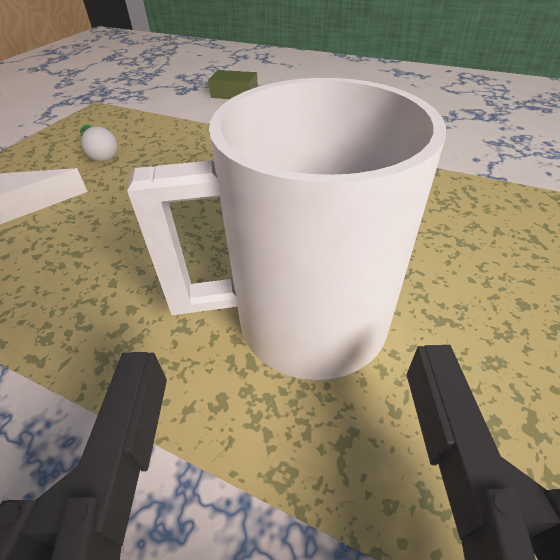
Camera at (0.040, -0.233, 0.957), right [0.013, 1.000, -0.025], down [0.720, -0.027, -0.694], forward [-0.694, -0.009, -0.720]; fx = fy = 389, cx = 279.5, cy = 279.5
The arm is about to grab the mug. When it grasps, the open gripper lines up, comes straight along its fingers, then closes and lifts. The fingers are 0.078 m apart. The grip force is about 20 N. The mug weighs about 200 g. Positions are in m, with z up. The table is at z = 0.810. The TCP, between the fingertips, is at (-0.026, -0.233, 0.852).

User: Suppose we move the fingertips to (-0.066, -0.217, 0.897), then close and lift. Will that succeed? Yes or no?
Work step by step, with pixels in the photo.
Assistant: Open fingertips: (202, 166) and (464, 159)
Their height above the table: 0.087 m
Way in: clear.
The fingers overlap it by 0.022 m from their tips.
Width at the pads: 0.064 m
Once gripped, the pads press on it about 20° from head-on.
Weight: about 200 g
Center of mass: (301, 251)
The pads can hold that.
Answer: Yes
